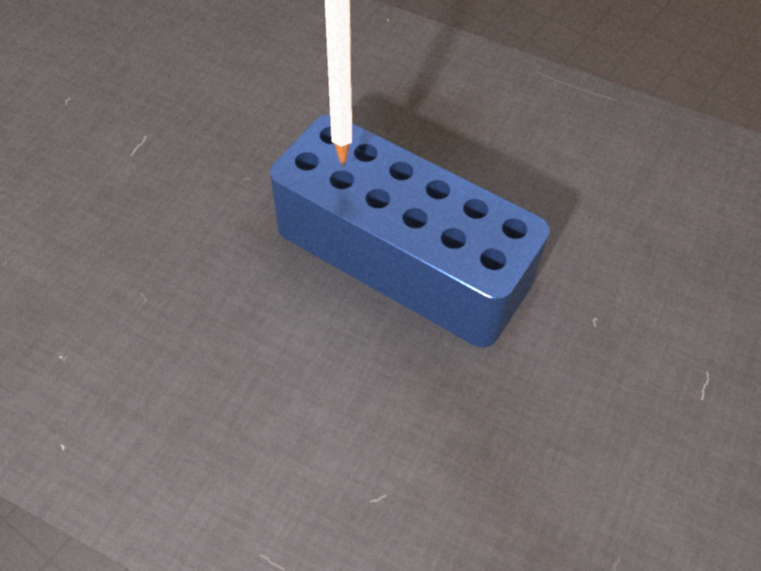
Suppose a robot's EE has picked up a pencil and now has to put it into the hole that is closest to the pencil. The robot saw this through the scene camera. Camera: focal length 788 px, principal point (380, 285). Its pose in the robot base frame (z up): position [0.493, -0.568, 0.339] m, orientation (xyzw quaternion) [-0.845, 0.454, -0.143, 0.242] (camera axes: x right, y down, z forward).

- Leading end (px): (343, 167)
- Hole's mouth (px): (341, 179)
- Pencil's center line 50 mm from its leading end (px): (340, 87)
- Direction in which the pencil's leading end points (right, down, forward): [-0.02, 0.54, 0.84]
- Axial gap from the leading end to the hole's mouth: 8.8 mm
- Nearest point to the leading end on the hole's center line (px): (341, 167)
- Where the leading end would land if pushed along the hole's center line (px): (343, 179)
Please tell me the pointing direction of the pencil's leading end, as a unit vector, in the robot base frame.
[0.00, -0.01, -1.00]
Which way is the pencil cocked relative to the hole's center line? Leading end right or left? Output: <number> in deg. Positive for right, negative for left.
0.2
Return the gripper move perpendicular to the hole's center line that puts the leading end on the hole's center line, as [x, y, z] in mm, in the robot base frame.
[-0.4, 0.6, 0.0]
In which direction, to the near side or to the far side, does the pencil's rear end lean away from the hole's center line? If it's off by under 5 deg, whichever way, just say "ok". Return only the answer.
ok
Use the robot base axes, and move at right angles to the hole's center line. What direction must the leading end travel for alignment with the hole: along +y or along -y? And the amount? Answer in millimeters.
+y, 0.6 mm
